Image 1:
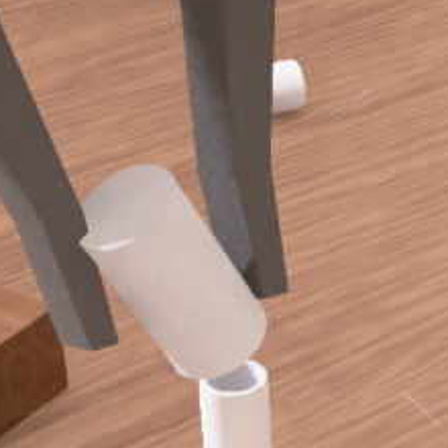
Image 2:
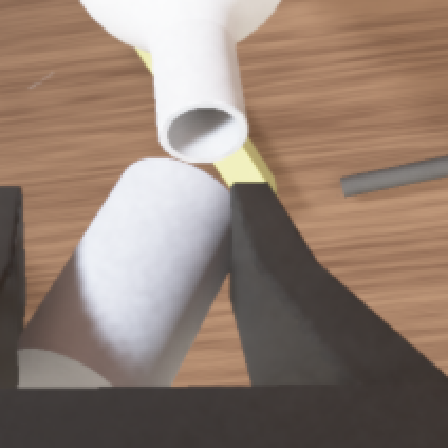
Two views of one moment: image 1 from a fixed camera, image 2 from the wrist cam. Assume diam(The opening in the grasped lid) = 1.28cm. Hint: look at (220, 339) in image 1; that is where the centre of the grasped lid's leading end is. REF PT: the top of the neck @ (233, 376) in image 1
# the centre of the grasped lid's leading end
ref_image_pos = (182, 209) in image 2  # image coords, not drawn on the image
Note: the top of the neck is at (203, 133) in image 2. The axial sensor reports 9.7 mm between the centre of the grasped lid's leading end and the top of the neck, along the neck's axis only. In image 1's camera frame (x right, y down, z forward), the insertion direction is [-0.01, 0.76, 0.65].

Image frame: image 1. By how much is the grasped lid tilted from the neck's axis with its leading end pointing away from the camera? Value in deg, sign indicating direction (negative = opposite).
12

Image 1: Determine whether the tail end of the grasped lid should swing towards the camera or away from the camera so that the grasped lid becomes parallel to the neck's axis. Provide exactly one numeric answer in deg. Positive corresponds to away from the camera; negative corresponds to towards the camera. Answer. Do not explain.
12

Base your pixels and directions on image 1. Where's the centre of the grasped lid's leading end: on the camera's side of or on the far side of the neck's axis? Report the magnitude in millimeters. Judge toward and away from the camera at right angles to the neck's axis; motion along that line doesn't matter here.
4.1 mm to the camera's side

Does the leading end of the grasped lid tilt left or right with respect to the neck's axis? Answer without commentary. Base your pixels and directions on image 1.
Right

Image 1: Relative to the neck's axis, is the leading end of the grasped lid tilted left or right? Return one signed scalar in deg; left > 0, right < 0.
-25
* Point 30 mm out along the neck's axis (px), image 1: (222, 209)
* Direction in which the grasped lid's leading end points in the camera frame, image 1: [0.38, 0.53, 0.76]
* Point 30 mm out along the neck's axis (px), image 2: (227, 335)
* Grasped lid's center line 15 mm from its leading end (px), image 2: (130, 299)
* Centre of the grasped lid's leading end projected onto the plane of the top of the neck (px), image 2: (177, 150)
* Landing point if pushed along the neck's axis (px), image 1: (224, 391)

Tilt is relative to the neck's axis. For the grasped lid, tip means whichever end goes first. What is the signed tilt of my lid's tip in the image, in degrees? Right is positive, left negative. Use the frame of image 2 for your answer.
27°
